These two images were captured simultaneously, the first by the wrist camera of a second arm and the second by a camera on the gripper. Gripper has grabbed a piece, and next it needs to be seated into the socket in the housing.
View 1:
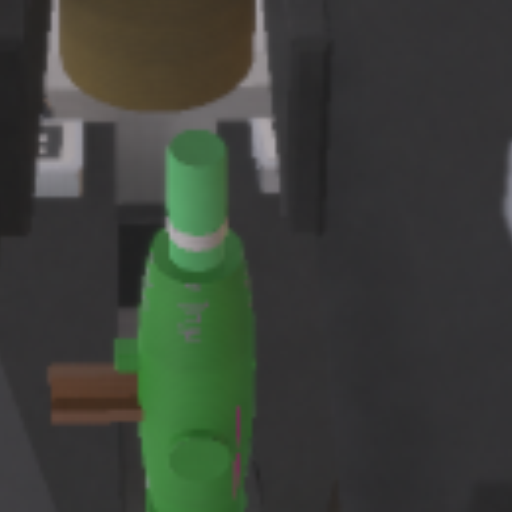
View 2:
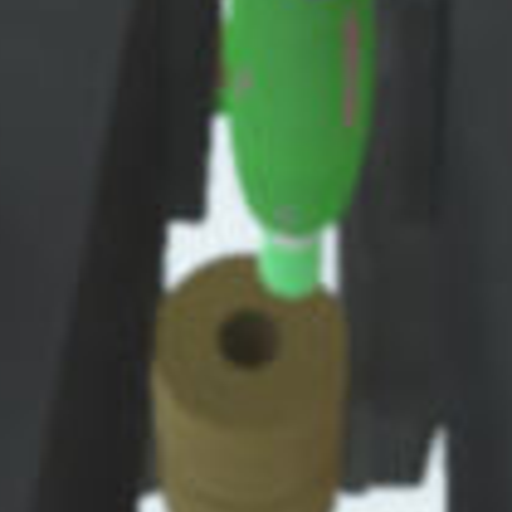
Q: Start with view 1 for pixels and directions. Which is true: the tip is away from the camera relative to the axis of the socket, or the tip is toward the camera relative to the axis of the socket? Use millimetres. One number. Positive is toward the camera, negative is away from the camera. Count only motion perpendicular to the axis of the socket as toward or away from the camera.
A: 0.5
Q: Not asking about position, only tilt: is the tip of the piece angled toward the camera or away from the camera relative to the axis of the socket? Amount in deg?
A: toward, 1.0°
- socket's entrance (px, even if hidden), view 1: (157, 50)
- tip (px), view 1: (197, 147)
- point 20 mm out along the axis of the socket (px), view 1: (156, 254)
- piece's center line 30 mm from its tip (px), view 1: (195, 426)
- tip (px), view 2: (292, 269)
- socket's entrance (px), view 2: (249, 338)
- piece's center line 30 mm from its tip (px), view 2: (300, 23)
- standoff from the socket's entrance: 8.8 mm
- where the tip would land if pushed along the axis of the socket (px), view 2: (291, 332)
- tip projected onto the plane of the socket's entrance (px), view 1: (198, 54)
